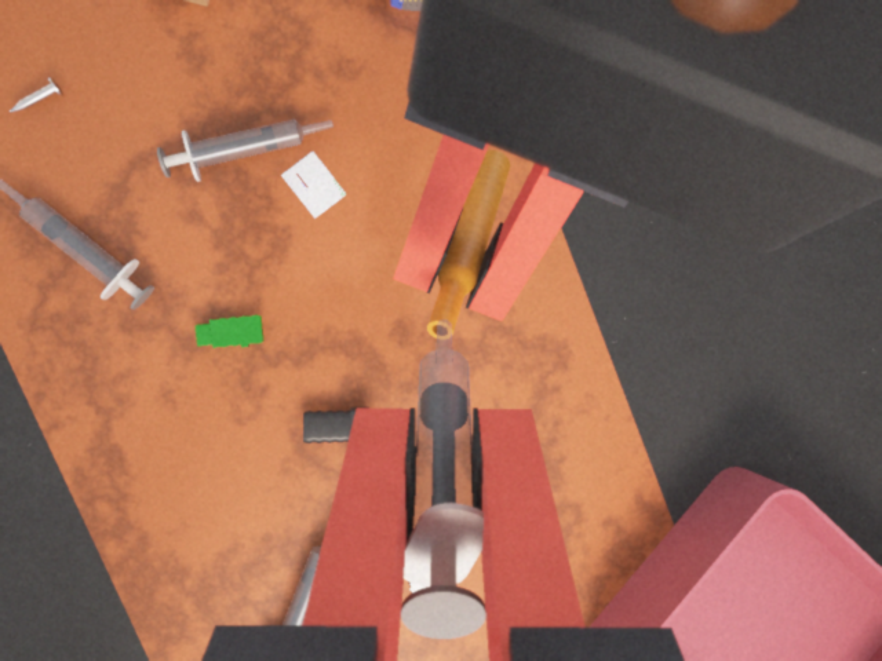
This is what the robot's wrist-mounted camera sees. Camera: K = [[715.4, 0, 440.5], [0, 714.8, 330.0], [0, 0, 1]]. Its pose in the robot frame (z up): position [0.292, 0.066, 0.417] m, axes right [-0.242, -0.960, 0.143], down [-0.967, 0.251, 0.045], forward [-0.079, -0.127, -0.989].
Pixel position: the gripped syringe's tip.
(444, 324)

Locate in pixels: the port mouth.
(440, 330)

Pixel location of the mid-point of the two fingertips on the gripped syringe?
(443, 448)

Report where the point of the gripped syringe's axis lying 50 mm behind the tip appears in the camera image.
(443, 447)

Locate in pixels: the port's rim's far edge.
(438, 335)

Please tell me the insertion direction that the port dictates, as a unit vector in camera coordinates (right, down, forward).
[0.23, -0.72, 0.65]

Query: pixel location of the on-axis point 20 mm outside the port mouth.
(424, 377)

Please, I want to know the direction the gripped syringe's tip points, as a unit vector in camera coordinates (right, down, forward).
[0.01, -0.61, 0.80]

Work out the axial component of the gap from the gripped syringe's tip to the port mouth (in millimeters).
10.6 mm

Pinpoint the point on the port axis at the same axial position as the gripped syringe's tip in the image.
(432, 354)

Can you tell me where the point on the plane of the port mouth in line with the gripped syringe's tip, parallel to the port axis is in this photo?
(452, 299)

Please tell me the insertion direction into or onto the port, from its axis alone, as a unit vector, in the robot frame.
[0.59, -0.49, -0.64]

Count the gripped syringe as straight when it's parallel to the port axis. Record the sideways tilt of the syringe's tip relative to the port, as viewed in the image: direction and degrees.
Left, 10.4°

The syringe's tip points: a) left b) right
a

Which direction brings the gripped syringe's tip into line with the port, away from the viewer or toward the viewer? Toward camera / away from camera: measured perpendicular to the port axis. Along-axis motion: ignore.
Away

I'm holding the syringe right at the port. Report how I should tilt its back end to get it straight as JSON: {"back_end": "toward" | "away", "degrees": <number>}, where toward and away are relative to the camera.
{"back_end": "away", "degrees": 13.3}

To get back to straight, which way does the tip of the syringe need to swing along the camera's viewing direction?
Toward the camera

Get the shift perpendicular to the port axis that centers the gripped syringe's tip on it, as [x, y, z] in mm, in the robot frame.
[-9.1, 4.5, -11.8]

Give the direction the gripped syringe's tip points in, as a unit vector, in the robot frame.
[0.52, -0.26, -0.81]

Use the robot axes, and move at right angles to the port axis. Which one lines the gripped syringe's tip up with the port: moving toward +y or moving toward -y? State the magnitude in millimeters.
+y, 4.5 mm
